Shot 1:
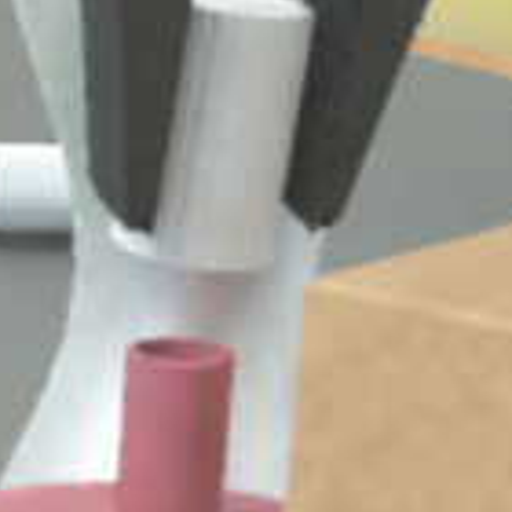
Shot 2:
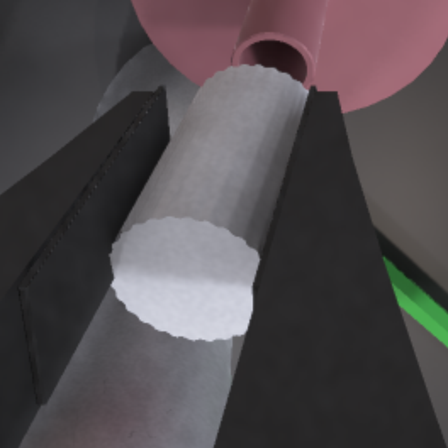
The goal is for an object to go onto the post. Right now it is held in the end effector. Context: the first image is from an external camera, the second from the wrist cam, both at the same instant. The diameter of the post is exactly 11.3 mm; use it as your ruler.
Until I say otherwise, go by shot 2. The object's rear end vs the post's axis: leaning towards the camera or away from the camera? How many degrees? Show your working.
If it were straight, the object would be seen about 41° from end-on
It's seen about 40° from end-on
Its rear end leans 41 - 40 = 1° towards the camera, so its leading end points away from the camera
Answer: towards, 1 degree

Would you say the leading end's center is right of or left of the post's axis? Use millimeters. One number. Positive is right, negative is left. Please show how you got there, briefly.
Leading end at x=258, y=119, post at x=272, y=68
Gap along the axis ≈ 10.5 mm
Pushed straight on, it lands at x=271, y=68
Its miss has a component of 1.0 px left
Scale that way ≈ 7.57 px/mm
Offset = 1.0 / 7.57 = 0.1 mm
Answer: -0.1

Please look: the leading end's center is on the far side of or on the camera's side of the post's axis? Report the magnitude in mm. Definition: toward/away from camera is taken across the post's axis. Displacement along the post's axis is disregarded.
0.0 mm

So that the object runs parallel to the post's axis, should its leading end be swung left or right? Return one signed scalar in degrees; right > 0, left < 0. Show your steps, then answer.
Leading end at x=258, y=119
20 mm back along its center line: x=207, y=240
If it were straight, that would be at x=223, y=248
The difference has a component of 18.0 px left
At about 10.1 px/mm, that's 18.0 / 10.1 = 1.8 mm
Its rear end leans asin(1.8 / 20) = 5° that way, so its leading end points right
Answer: -5
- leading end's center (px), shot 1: x=190, y=248
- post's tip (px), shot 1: x=180, y=350
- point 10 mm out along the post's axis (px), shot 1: x=188, y=253
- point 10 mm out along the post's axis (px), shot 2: x=260, y=116
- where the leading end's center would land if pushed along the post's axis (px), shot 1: x=181, y=350
